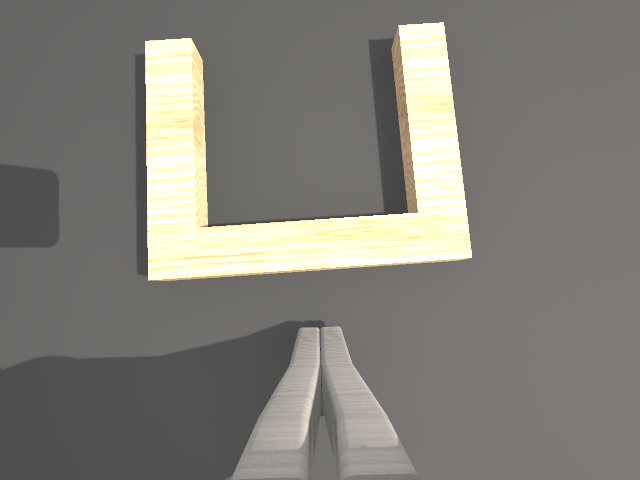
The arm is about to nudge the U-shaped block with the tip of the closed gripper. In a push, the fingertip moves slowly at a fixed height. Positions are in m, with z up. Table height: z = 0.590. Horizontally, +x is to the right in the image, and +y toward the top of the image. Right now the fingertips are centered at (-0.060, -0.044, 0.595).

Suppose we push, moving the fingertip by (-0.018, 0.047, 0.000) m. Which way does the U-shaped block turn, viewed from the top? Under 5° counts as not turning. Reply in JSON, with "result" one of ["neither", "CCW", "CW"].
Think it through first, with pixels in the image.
The push goes from (320, 349) to (270, 215).
In the image, it goes mostly up.
The center of mass is at (305, 180).
The push's line passes left of the center of mass.
Pushing up, left of the center of mass, turns it clockwise.
Answer: {"result": "CW"}
